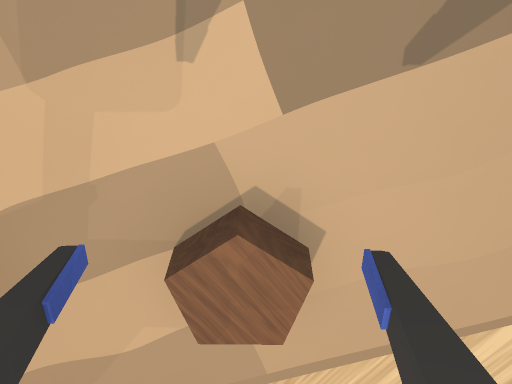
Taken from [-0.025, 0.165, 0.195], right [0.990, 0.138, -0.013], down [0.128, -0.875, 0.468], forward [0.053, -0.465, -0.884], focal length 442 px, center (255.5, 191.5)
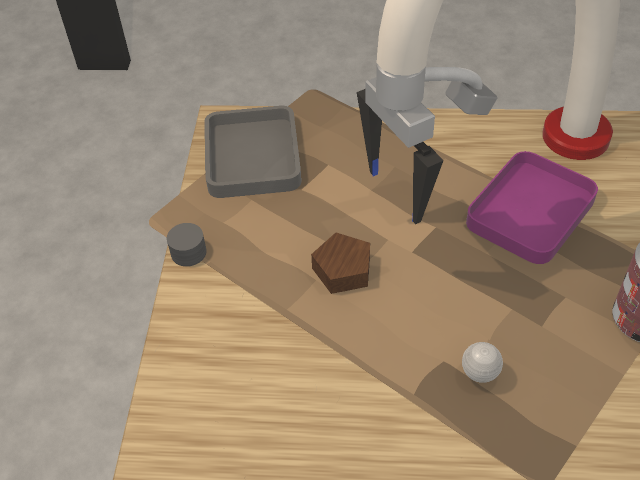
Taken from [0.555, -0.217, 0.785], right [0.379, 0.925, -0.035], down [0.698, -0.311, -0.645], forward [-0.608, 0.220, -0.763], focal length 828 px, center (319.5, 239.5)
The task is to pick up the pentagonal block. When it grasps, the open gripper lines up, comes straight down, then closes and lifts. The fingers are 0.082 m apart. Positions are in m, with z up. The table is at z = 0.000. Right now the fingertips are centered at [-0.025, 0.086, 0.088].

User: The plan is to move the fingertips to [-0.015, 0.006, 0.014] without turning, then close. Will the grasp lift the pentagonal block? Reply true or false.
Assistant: true

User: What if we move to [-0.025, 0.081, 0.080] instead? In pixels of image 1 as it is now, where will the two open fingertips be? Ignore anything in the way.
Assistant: [96, 251] and [352, 256]

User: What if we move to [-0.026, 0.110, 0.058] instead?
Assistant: [112, 141] and [359, 144]
